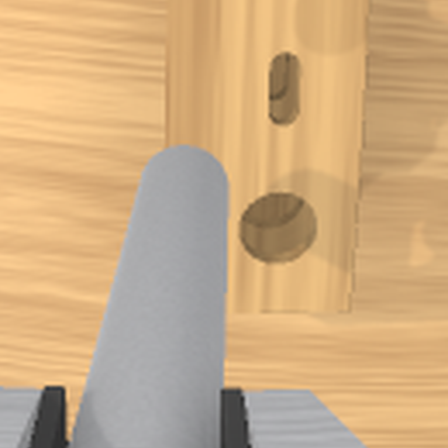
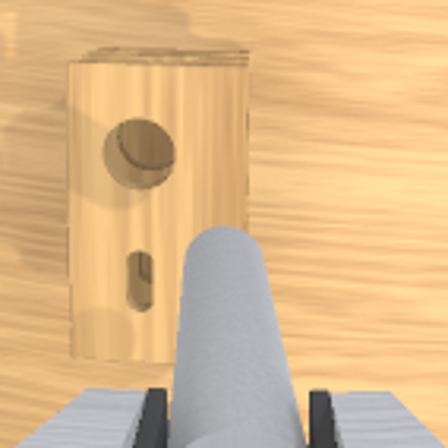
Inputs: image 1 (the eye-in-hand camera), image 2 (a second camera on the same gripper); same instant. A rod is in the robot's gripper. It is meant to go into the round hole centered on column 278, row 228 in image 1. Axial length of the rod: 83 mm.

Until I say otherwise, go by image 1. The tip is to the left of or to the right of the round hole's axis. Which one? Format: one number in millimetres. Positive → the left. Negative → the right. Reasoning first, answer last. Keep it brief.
Tip at [184, 186], round hole at [278, 228]
Gap along the axis ≈ 21.3 mm
Pushed straight in, it lands at [183, 149]
Its miss has a component of 80.4 px to the left
Scale that way ≈ 5.2 px/mm
Offset = 80.4 / 5.2 = 15.5 mm
Answer: 15.5
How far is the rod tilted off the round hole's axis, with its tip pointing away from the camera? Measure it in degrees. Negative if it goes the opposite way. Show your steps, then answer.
Tip at [184, 186]
50 mm back along its center line: [163, 334]
If it were straight, that would be at [189, 323]
The difference has a component of 8.3 px further from the camera
At about 7.12 px/mm, that's 8.3 / 7.12 = 1.2 mm
Its back end leans asin(1.2 / 50) = 1° that way, so its tip points nearer to the camera
Answer: -1
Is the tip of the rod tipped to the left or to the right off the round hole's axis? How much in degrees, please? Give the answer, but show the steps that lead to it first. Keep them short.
Tip at [184, 186]
50 mm back along its center line: [163, 334]
If it were straight, that would be at [189, 323]
The difference has a component of 28.2 px to the left
At about 8.28 px/mm, that's 28.2 / 8.28 = 3.4 mm
Its back end leans asin(3.4 / 50) = 4° that way, so its tip points to the right
Answer: Right, 4°
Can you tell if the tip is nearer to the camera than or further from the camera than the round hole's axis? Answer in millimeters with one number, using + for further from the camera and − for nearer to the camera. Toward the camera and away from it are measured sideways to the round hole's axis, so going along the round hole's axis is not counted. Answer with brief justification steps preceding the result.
Image 1: tip at [184, 186], round hole at [278, 228]
Image 2: tip at [223, 264], round hole at [138, 154]
Let g be the gap along the axis, d the offset away from image 1's camera, and s the offset to the right in image 1
s ≈ -15.5 mm
In image 1 it looks -11.2 mm out along the axis: 0.39 g + 0.92 d + 0.09 s = -11.2
In image 2 it looks 7.9 mm out along the axis: 0.24 g - 0.68 d + 0.69 s = 7.9
Solving: g = 21.5 mm, d = -19.8 mm
Answer: -19.8
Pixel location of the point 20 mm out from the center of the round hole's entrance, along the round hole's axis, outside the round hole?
[290, 270]
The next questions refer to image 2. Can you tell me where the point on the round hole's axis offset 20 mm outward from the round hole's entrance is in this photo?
[124, 175]
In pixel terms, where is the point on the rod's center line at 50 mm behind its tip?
[230, 366]
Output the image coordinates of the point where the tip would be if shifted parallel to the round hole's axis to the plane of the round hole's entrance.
[228, 232]
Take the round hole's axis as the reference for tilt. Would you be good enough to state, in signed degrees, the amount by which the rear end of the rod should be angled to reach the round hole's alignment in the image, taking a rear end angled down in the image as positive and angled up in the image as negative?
+2°
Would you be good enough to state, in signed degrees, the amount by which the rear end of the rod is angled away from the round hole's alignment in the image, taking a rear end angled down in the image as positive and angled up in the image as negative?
-2°
